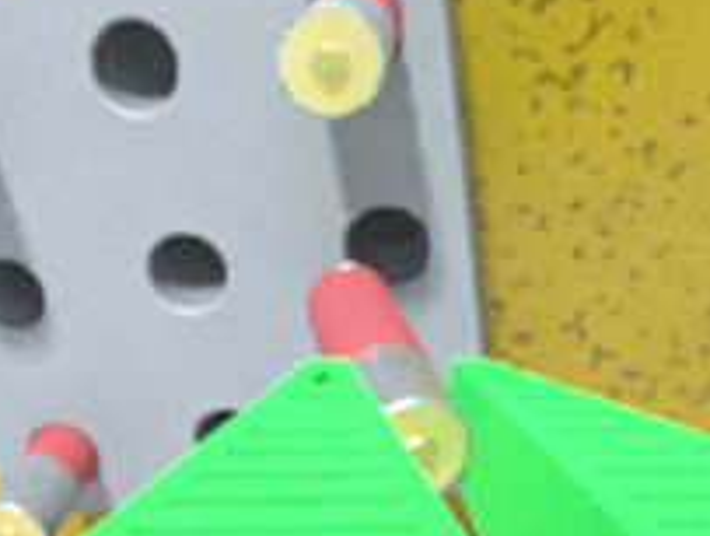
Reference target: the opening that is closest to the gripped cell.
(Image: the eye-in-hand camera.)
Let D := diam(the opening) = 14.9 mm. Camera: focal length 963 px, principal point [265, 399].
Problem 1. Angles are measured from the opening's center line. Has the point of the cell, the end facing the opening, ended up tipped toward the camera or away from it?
Away from it

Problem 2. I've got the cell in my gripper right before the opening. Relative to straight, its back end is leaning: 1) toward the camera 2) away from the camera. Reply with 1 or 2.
1

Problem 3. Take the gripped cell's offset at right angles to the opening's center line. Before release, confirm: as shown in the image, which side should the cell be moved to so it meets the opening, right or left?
Right

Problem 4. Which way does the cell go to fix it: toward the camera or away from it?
Toward the camera, 8.2 mm.

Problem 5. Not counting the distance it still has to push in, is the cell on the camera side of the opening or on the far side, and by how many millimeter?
On the far side, 8.2 mm.

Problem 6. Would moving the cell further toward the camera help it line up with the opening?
Yes

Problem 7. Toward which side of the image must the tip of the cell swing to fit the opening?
Right

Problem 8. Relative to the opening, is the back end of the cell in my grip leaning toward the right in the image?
Yes

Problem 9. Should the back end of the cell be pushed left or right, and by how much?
Left, 16°
